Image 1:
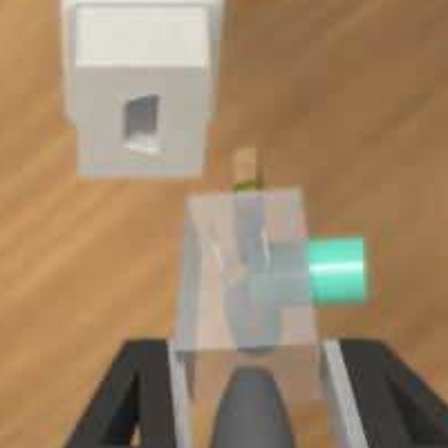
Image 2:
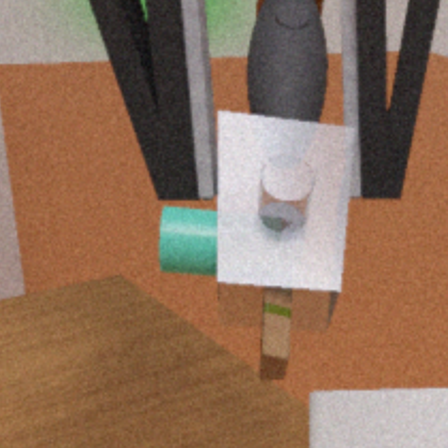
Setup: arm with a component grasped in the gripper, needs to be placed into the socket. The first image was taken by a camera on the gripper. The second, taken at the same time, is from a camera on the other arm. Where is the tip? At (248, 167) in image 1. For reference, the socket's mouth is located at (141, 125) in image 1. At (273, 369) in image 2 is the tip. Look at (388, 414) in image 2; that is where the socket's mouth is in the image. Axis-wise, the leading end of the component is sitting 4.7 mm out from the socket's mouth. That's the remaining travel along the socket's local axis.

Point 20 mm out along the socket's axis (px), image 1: (143, 300)
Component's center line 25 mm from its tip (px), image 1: (252, 401)
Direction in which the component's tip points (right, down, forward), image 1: [0.02, -0.91, 0.42]
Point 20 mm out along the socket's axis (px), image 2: (384, 213)
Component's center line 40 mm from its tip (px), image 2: (290, 15)
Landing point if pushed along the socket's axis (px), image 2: (272, 418)
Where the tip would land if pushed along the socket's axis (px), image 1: (246, 128)
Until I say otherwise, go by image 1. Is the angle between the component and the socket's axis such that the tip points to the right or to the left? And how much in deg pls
Right, 1°
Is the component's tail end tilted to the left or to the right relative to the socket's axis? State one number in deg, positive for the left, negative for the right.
1
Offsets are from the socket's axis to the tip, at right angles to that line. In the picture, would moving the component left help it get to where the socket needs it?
Yes
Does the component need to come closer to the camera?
Yes.
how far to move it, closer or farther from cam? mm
closer, 1.2 mm
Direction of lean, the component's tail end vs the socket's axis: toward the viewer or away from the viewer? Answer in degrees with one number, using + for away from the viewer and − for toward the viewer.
3
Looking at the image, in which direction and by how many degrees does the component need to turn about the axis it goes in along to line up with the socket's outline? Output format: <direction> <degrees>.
clockwise 10
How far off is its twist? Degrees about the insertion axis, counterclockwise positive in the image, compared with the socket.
+10
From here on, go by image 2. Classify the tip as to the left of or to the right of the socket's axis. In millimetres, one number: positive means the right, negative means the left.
-10.4
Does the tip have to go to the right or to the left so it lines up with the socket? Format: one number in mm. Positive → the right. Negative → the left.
10.4
